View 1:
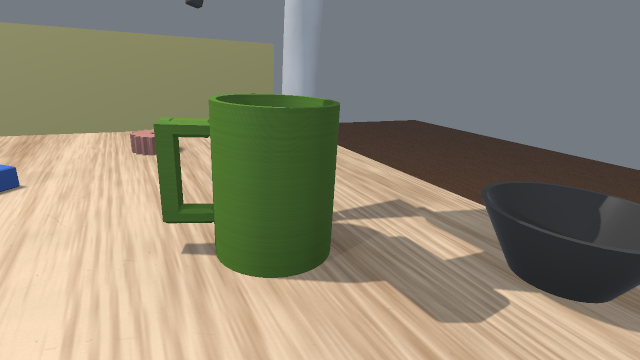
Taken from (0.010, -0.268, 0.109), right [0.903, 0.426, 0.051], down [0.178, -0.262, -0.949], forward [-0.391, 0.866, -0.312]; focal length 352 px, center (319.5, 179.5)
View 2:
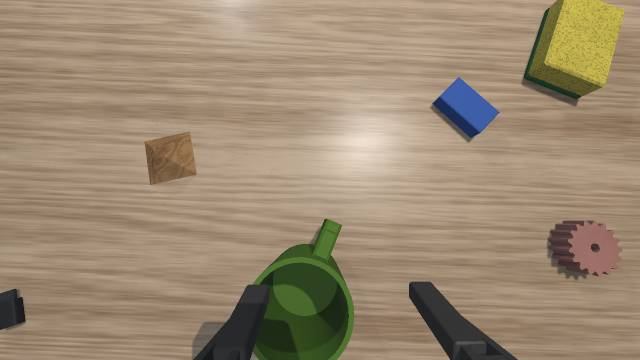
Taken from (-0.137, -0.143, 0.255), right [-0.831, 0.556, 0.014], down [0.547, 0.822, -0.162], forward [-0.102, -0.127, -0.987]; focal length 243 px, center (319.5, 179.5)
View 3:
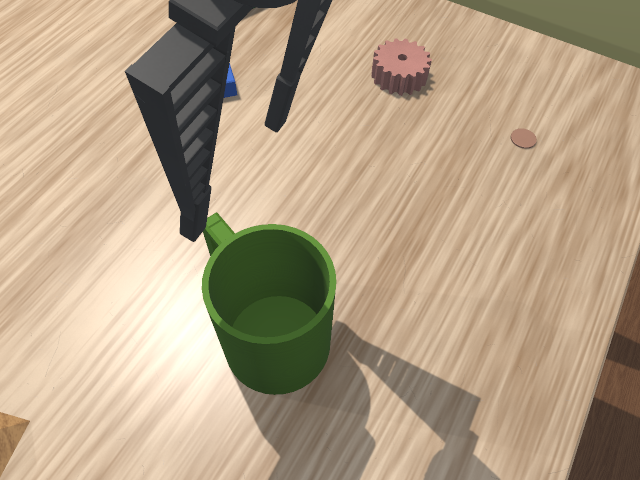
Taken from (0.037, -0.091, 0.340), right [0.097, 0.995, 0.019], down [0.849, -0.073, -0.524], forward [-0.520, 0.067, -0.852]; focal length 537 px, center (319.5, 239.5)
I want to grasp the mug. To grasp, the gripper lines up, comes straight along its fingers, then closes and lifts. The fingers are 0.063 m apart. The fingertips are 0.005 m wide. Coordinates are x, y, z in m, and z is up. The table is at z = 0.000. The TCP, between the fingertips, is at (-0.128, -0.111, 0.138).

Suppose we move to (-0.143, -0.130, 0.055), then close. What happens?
It's held firmly, and lifts cleanly.

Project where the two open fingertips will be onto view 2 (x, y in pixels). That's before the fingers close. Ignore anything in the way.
(293, 230) and (371, 228)

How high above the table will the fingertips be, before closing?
0.055 m
